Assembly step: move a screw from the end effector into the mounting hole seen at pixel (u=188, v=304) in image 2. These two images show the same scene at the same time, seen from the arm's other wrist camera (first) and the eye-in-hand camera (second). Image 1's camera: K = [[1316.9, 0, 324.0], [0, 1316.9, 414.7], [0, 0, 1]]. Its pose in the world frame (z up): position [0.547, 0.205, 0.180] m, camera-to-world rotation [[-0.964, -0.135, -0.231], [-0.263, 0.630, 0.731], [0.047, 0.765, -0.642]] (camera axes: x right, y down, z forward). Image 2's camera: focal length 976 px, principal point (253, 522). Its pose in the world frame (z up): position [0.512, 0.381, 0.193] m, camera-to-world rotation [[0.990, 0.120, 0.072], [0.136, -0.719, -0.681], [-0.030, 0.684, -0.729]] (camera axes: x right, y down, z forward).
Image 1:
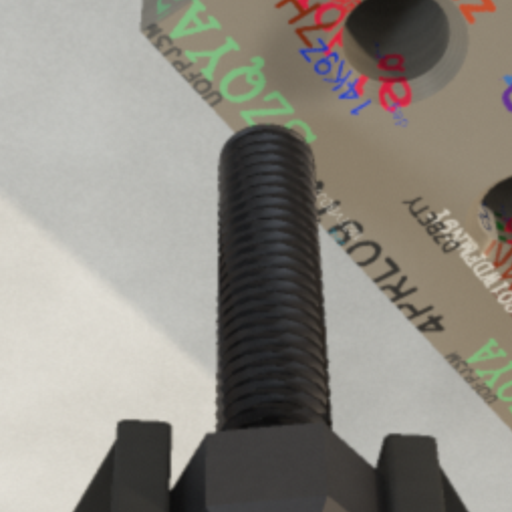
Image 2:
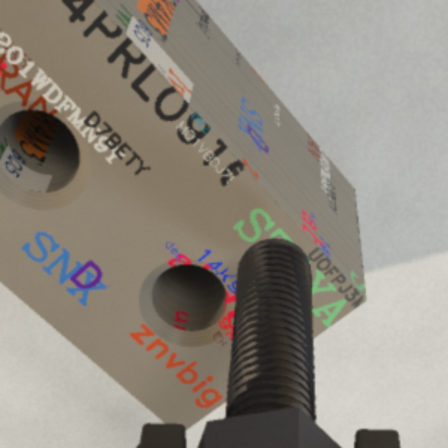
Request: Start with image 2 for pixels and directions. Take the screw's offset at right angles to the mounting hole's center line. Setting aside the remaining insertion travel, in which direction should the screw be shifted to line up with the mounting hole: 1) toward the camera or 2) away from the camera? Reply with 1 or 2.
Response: 2
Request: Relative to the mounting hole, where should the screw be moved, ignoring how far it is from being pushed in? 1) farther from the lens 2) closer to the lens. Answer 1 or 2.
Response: 1
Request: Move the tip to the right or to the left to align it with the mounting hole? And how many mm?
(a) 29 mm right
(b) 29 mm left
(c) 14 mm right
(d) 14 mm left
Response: d
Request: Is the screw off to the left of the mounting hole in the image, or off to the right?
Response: It's off to the right.
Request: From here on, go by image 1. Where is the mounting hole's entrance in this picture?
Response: (397, 46)
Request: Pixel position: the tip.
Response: (266, 160)
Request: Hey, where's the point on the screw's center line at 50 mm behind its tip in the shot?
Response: (276, 489)
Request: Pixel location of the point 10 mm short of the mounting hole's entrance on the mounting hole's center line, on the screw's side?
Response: (404, 97)
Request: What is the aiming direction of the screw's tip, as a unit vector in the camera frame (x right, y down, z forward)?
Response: [-0.05, -0.76, 0.64]
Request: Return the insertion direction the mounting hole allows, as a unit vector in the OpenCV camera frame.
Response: [-0.05, -0.76, 0.64]
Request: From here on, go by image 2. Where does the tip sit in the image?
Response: (274, 271)
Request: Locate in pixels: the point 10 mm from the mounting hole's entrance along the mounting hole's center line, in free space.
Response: (183, 335)
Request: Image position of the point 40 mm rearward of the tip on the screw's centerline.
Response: (270, 425)
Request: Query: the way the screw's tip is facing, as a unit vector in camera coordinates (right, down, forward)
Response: [0.03, -0.68, 0.73]
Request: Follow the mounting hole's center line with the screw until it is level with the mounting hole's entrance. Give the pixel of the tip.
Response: (275, 244)
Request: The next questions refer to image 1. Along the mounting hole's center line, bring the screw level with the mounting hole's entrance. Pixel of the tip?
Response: (265, 115)
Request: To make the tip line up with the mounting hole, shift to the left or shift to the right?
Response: right
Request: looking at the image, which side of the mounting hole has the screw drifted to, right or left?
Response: left
